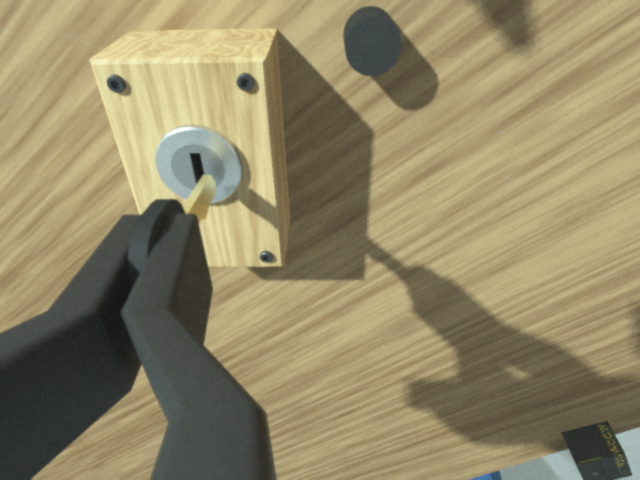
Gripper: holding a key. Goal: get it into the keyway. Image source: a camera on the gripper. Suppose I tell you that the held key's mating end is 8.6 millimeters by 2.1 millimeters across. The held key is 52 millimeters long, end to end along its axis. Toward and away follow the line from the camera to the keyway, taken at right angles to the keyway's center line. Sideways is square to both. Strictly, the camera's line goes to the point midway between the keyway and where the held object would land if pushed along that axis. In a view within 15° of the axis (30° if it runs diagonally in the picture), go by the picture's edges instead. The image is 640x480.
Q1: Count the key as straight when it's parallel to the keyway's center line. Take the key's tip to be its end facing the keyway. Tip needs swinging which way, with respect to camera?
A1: Toward the camera.
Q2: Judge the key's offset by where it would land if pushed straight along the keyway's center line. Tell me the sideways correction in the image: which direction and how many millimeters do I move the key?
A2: Left, 5.1 mm
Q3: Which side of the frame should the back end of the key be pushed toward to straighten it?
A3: Right
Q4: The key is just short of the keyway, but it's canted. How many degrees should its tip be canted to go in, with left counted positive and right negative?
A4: +4°
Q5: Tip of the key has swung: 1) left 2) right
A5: 2
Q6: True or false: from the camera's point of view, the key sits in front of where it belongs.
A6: False
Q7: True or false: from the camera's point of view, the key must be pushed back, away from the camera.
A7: False
